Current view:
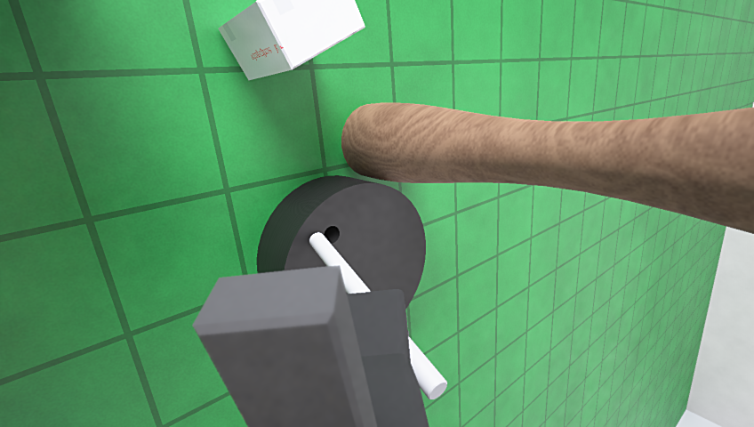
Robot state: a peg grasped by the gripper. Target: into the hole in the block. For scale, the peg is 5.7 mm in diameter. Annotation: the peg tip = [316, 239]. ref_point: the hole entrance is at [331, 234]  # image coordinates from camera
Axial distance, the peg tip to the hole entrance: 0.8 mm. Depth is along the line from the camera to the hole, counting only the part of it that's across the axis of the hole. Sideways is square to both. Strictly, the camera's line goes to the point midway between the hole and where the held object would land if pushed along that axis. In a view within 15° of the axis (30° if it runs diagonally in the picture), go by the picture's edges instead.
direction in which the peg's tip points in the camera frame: [-0.52, -0.44, 0.73]

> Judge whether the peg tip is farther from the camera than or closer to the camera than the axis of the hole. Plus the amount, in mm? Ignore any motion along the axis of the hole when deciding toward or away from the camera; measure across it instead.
closer, 6 mm

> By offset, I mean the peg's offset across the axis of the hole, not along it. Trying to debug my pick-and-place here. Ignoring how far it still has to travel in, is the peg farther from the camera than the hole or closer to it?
Closer

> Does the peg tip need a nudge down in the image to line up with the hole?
no

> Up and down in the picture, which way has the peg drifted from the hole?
Down
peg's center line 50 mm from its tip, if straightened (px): [405, 285]
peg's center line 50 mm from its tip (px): [389, 330]
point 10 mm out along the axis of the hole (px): [345, 241]

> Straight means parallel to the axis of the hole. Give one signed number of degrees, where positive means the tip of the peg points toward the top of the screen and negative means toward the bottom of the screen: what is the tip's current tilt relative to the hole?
15
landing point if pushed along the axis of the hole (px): [315, 238]
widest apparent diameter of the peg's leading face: 16 px
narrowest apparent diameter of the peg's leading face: 12 px
